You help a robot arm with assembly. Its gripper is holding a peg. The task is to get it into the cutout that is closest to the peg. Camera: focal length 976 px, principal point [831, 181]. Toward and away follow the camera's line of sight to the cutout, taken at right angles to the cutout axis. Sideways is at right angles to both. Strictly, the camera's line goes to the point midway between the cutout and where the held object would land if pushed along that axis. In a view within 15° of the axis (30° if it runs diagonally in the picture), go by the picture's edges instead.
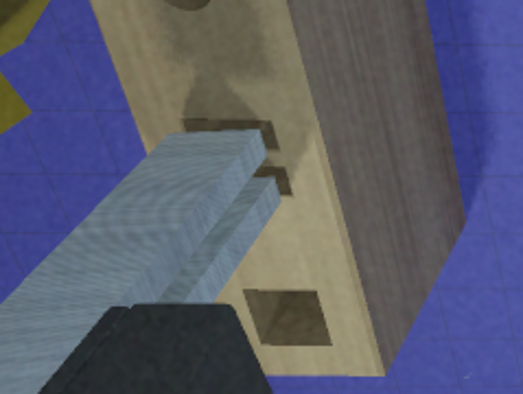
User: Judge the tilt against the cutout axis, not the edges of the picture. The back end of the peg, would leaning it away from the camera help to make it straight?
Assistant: Yes

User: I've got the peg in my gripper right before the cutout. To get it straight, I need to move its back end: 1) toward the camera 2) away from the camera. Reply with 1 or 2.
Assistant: 2

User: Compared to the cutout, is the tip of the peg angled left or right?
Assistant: Left.

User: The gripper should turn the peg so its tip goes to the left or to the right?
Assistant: So the tip goes to the right.
